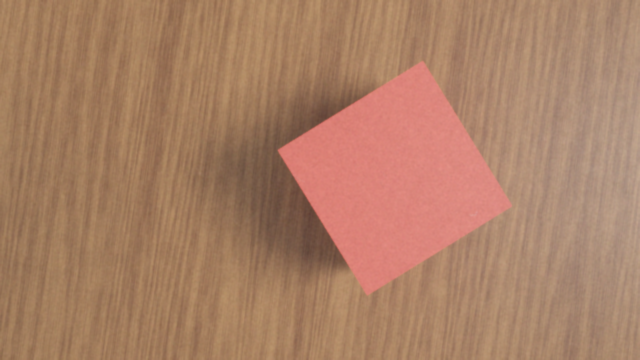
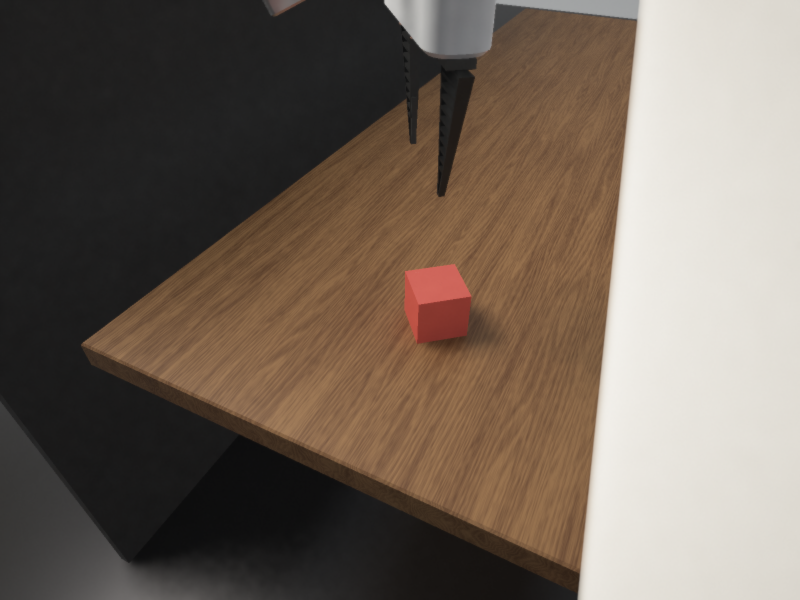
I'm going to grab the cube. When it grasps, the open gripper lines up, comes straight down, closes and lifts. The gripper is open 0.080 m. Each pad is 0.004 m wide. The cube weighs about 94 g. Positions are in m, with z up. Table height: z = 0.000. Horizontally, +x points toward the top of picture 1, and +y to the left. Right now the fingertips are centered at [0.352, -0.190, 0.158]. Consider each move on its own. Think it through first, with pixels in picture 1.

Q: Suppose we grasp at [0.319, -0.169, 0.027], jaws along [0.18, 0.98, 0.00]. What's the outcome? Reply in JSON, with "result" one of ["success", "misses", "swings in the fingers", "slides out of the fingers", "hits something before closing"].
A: Open fingertips: [237, 256] and [491, 302]
Their height above the table: 0.027 m
Way in: clear.
The fingers overlap it by 0.020 m from their tips.
They meet a corner or a slope.
That's too steep for friction to hold.
Answer: {"result": "slides out of the fingers"}

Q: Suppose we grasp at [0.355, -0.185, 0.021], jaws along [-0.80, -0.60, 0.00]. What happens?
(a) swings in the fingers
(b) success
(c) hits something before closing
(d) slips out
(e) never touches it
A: Open fingertips: [338, 62] and [487, 262]
Their height above the table: 0.021 m
Way in: clear.
The fingers overlap it by 0.026 m from their tips.
Width at the pads: 0.046 m
Once gripped, the pads press on it about 5° from head-on.
Weight: about 94 g
Center of mass: [385, 178], 0.010 m horizontally from the middle of where it's gripped
The pads can hold that.
Answer: b

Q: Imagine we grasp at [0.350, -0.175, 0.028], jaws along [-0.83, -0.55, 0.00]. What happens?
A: Open fingertips: [315, 70] and [458, 286]
Their height above the table: 0.028 m
Way in: clear.
The fingers overlap it by 0.019 m from their tips.
Width at the pads: 0.046 m
Once gripped, the pads press on it head-on.
Weight: about 94 g
Center of mass: [385, 178], 0.002 m horizontally from the middle of where it's gripped
The pads can hold that.
Answer: It's held firmly, and lifts cleanly.
